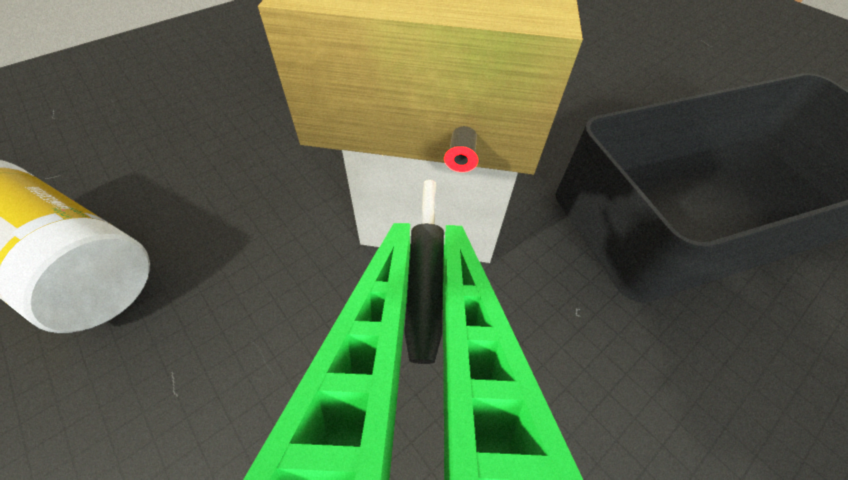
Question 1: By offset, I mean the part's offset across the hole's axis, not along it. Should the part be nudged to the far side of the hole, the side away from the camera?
No
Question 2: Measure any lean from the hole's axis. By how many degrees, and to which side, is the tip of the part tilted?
7° to the left
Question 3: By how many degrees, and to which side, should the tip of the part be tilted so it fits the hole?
7° to the right
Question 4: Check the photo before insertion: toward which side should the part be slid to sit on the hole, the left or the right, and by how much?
The right, 8.5 mm
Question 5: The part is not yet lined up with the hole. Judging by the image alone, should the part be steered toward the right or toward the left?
Toward the right
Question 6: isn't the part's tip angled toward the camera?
yes
